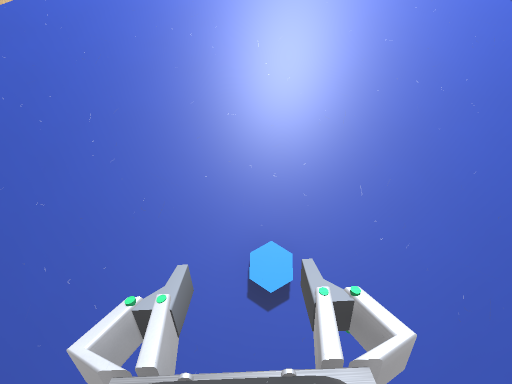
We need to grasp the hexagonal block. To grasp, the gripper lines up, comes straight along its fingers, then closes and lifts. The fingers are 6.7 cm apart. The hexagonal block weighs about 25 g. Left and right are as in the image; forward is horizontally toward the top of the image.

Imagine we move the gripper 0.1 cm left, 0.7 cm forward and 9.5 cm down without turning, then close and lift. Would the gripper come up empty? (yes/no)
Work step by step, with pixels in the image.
Open fingertips: [219, 262] and [284, 259]
Their height above the table: 1.2 cm
Way in: a finger hits the hexagonal block at [286, 278].
Answer: yes
